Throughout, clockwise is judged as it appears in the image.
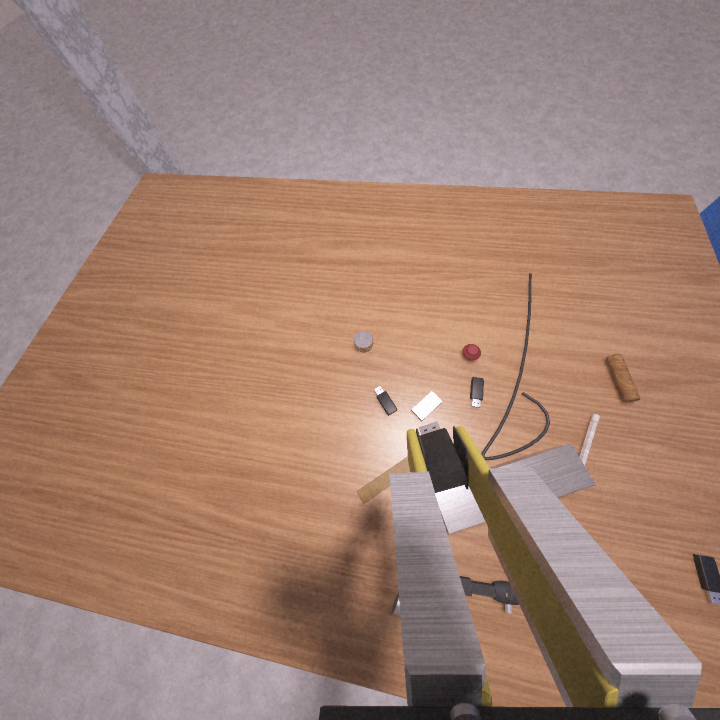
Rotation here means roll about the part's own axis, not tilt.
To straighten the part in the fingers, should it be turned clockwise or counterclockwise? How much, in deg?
16 deg clockwise
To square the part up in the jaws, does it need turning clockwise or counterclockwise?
Clockwise
